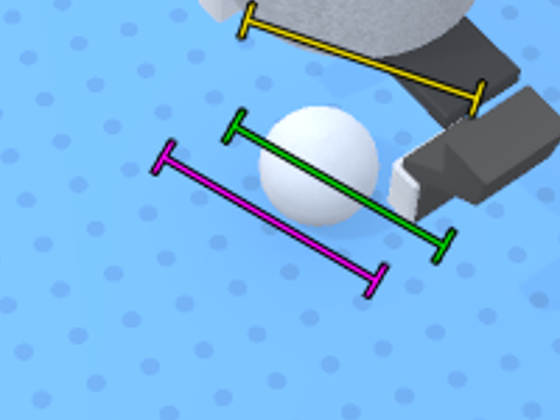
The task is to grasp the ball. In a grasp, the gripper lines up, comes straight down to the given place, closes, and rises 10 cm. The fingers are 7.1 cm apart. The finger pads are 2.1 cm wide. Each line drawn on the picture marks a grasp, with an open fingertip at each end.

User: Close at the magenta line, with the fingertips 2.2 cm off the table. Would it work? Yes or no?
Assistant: No
